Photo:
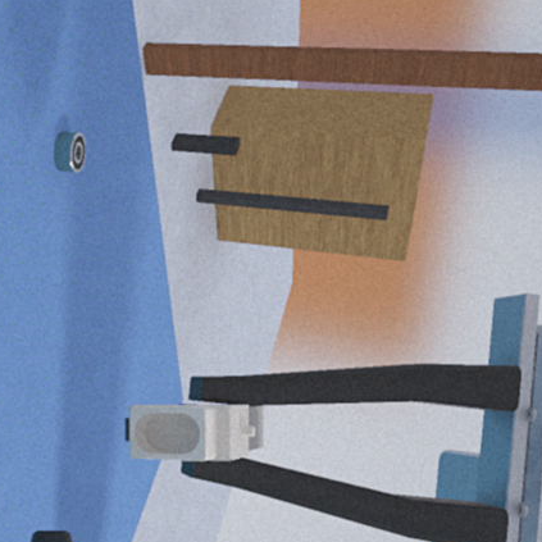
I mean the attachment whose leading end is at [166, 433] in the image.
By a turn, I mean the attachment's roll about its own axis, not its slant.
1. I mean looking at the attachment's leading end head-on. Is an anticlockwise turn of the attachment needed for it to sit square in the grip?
No
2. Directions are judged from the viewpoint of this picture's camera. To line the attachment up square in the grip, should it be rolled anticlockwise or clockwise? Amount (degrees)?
Clockwise, 6°
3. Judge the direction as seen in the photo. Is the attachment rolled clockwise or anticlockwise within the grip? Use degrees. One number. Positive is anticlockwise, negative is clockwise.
+6
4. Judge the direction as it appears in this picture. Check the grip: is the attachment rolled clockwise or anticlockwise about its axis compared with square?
Anticlockwise
